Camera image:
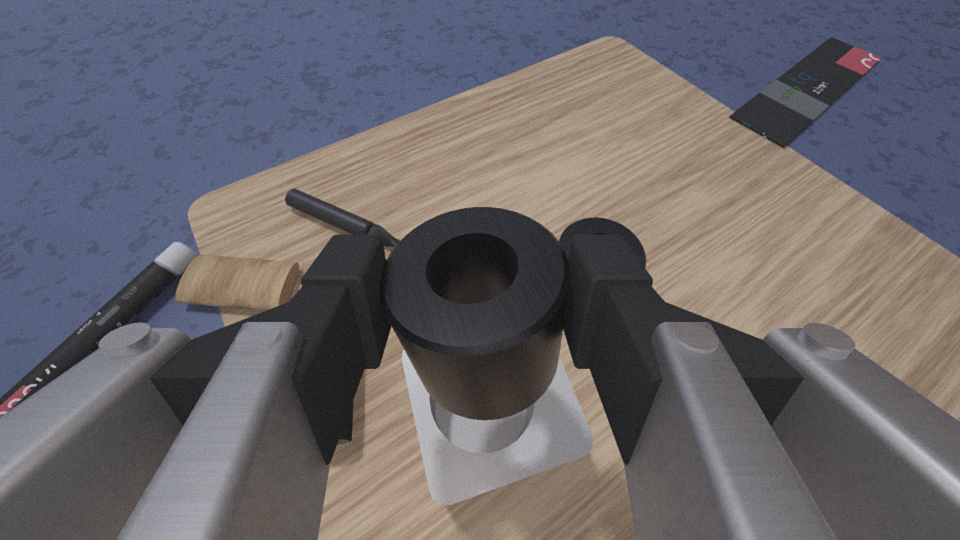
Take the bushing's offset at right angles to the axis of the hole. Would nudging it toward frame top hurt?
Yes

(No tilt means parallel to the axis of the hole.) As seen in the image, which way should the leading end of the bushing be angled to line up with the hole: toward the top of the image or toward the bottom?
top

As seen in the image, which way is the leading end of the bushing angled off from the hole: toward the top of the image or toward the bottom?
bottom

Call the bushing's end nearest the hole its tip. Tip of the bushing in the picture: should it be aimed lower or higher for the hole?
higher

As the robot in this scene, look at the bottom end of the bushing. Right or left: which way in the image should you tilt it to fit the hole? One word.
left

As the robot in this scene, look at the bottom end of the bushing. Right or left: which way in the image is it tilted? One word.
right

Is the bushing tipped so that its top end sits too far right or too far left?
left
